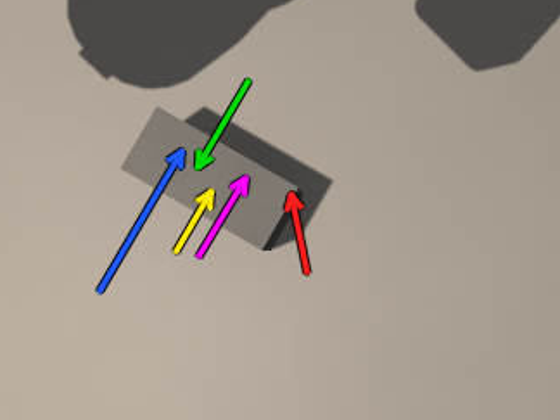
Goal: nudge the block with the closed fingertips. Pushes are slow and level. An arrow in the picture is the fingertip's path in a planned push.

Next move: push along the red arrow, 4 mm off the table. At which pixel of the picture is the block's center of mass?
(217, 182)

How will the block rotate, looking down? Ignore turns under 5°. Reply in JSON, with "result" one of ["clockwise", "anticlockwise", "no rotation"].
{"result": "anticlockwise"}
